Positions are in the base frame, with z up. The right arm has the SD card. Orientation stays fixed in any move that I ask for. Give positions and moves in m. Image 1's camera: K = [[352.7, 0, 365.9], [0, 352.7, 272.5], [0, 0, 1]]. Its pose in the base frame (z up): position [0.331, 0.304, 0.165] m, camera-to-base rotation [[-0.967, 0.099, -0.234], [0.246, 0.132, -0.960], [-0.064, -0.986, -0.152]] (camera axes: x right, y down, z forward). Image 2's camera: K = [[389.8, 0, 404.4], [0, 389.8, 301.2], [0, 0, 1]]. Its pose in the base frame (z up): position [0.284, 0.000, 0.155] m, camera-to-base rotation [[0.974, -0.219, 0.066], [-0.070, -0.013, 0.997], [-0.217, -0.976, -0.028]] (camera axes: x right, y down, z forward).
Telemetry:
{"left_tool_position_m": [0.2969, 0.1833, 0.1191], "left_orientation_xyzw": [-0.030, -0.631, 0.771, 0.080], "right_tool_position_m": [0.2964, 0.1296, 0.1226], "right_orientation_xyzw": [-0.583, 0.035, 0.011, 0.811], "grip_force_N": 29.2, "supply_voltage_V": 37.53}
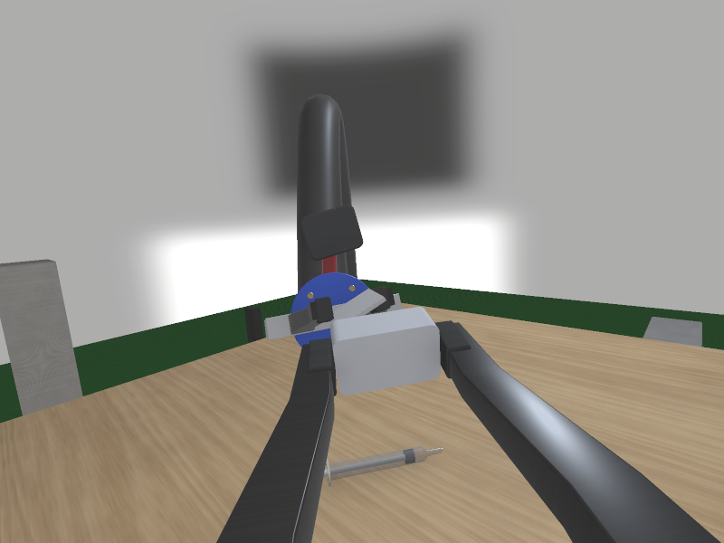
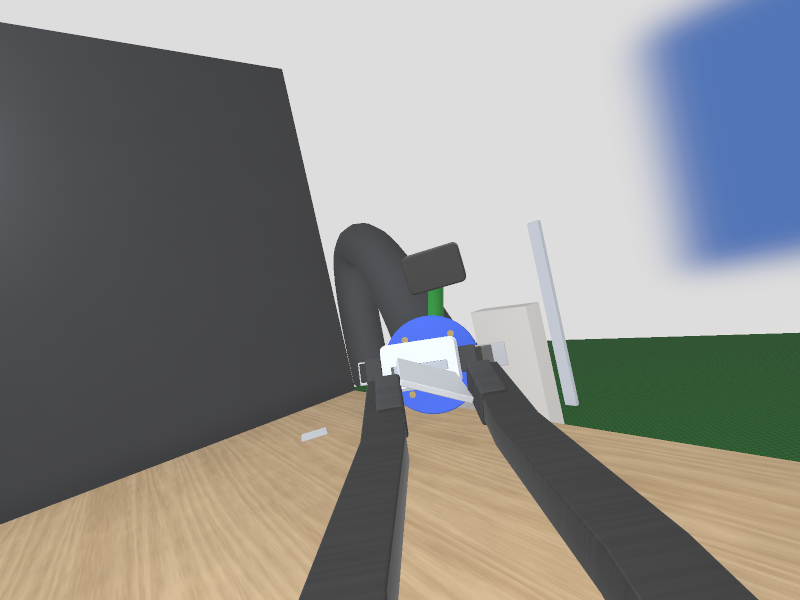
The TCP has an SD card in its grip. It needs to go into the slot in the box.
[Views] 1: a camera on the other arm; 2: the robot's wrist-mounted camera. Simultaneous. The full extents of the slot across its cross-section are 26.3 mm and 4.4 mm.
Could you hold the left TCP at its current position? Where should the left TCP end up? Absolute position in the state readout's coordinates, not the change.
[0.2969, 0.1833, 0.1191]
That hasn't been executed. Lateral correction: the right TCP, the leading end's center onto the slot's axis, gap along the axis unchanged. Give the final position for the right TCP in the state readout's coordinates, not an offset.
[0.2929, 0.1300, 0.1228]
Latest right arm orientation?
[-0.583, 0.035, 0.011, 0.811]
